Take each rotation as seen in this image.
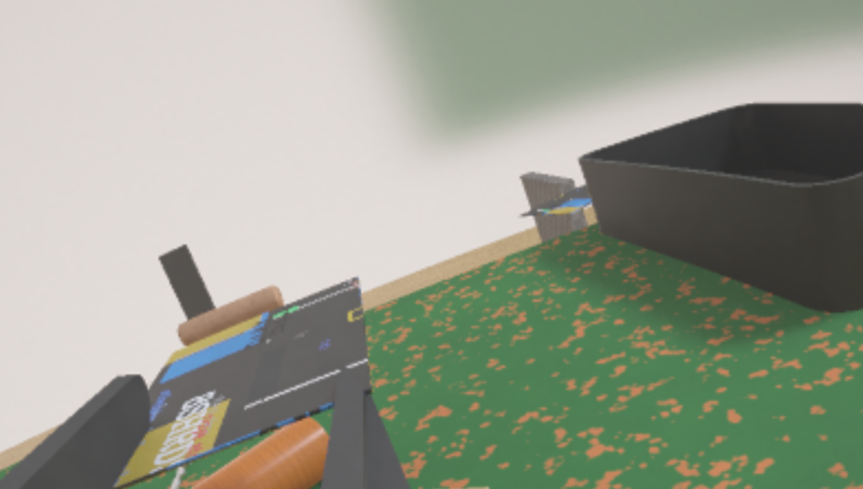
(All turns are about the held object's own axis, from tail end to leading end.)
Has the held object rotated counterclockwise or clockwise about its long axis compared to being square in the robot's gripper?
Counterclockwise
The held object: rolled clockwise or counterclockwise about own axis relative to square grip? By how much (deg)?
17° counterclockwise
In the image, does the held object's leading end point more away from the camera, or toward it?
Away
